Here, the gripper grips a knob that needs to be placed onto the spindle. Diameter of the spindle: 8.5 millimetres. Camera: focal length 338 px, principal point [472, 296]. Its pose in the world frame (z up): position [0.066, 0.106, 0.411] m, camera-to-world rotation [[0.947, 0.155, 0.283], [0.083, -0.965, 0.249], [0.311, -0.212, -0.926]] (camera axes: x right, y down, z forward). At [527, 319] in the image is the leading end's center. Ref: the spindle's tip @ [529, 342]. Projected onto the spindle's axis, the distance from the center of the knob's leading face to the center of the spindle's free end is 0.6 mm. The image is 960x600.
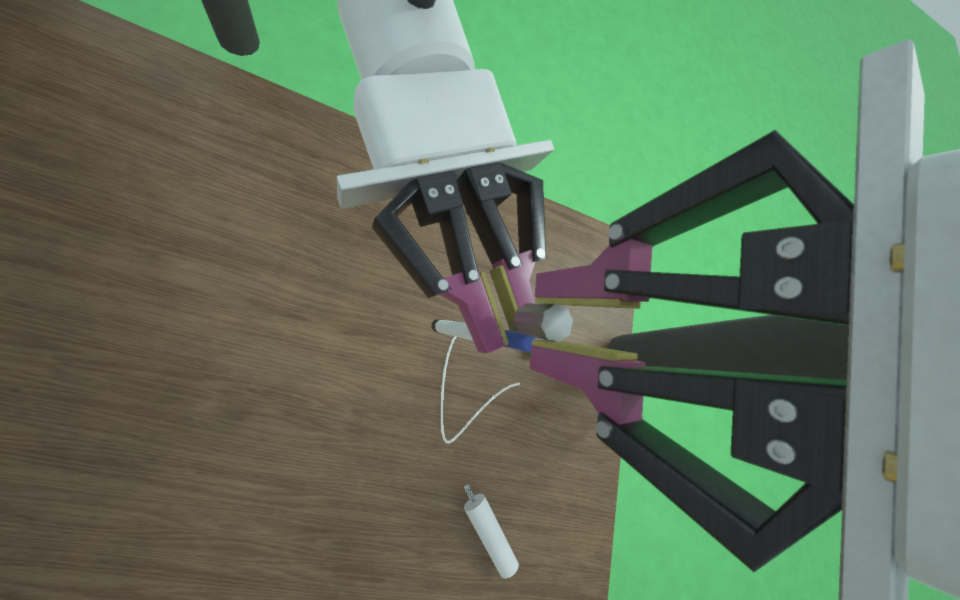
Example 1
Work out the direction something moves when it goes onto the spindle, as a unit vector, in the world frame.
[-0.10, 0.17, -0.98]
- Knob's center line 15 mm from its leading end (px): [548, 322]
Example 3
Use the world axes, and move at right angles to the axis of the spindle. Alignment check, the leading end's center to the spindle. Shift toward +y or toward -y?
-y
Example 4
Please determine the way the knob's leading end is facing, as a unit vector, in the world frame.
[-0.11, 0.20, -0.97]
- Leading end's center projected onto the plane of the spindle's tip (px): [527, 319]
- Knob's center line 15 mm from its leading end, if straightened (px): [547, 321]
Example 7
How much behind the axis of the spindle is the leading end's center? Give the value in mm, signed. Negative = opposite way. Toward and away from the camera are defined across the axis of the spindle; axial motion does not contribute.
-2.4
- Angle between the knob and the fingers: 10.9°
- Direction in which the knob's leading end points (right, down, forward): [-0.39, 0.00, 0.92]
